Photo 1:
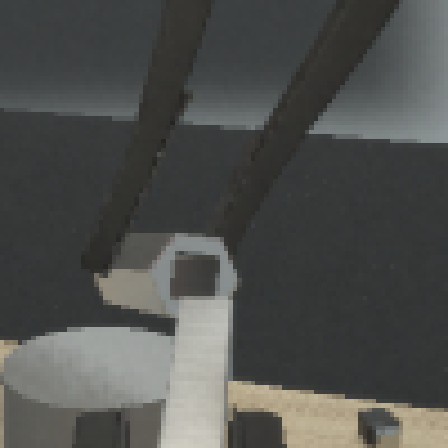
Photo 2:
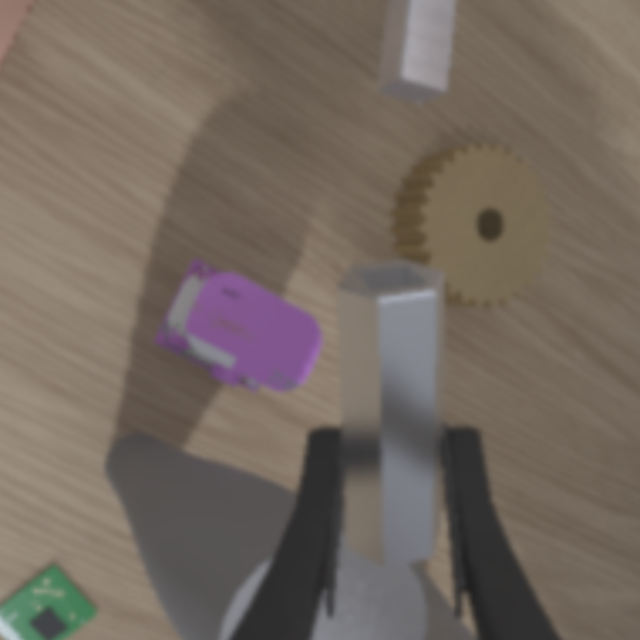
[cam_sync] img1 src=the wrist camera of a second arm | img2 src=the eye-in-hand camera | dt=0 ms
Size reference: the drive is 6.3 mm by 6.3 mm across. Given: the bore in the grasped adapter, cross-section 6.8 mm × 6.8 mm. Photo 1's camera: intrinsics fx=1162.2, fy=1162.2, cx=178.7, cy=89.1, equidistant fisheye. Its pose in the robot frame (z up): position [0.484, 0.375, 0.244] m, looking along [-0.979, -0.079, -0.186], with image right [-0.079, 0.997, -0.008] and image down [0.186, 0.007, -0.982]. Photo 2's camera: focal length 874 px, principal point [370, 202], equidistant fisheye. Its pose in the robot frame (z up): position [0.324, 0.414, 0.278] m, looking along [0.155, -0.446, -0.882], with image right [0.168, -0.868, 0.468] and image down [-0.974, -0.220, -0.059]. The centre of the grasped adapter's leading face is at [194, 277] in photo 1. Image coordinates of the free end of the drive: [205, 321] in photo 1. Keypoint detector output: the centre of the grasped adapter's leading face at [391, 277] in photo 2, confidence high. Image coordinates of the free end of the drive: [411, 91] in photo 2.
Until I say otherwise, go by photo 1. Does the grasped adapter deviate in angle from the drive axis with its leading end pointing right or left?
Right
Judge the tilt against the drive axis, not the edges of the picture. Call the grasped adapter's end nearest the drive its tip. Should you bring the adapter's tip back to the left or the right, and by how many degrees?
The left, 18°
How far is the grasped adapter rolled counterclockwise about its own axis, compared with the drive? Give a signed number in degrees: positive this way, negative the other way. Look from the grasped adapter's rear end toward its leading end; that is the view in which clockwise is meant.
10
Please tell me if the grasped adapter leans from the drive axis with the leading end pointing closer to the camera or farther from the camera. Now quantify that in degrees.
Closer, 24 degrees
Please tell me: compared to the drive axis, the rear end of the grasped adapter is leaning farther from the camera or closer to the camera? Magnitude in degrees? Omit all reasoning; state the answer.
Farther, 24 degrees
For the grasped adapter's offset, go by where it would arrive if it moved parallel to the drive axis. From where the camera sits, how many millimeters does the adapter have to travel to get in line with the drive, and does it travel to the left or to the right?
2.0 mm, to the right
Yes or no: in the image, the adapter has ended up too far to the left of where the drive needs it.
Yes
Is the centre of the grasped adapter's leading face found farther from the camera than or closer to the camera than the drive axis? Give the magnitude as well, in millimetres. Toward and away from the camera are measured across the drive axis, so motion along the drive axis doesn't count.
Farther, 4.2 mm
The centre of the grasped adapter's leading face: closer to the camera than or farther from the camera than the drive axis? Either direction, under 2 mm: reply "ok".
Farther
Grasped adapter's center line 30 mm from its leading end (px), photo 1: [141, 271]
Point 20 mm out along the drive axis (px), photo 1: [212, 256]
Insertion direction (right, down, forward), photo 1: [-0.06, 0.26, -0.96]
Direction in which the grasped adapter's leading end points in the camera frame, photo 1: [0.28, -0.12, -0.95]
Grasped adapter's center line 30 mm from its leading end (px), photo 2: [393, 486]
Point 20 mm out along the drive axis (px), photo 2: [391, 257]
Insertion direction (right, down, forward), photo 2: [0.12, -0.97, 0.21]
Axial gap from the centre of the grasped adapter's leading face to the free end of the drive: 21.7 mm
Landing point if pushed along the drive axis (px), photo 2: [411, 104]
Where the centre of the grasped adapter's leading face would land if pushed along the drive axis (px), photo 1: [185, 349]
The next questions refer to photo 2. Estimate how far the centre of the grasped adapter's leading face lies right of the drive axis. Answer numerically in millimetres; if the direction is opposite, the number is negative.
0.3
